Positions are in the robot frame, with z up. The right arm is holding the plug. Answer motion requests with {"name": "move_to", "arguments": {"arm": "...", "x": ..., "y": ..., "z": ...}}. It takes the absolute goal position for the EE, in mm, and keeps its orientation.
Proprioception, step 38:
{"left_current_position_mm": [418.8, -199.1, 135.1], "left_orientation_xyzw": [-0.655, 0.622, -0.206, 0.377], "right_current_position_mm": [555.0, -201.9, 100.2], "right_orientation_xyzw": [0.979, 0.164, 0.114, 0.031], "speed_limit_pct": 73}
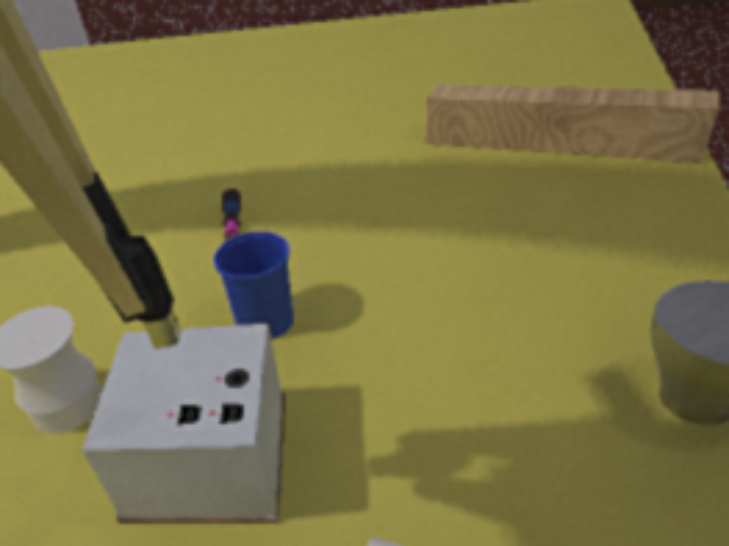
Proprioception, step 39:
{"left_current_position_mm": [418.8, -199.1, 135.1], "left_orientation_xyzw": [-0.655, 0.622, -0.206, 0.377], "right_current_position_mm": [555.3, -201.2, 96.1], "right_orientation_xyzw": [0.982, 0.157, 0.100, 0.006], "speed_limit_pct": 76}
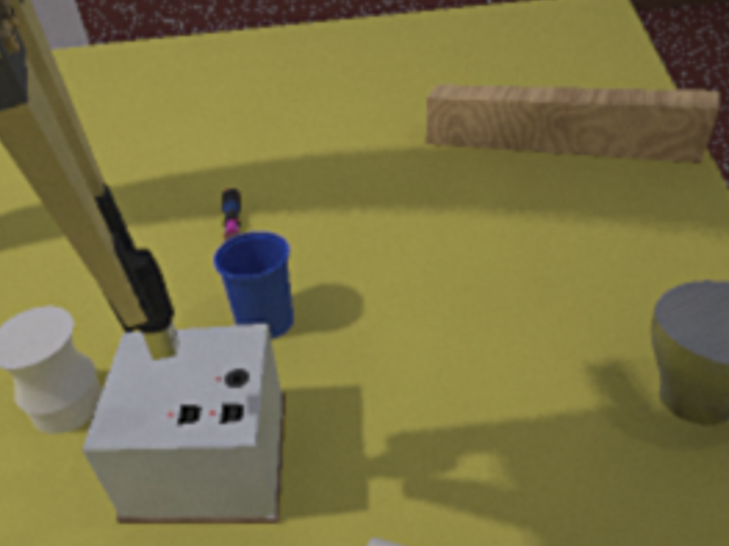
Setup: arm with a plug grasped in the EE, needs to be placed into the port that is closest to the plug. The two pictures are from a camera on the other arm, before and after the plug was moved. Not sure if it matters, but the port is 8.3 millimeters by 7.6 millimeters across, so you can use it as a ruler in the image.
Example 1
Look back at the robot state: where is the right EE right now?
[555.3, -201.2, 96.1]
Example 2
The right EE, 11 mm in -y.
{"name": "move_to", "arguments": {"arm": "right", "x": 555.3, "y": -212.2, "z": 96.1}}
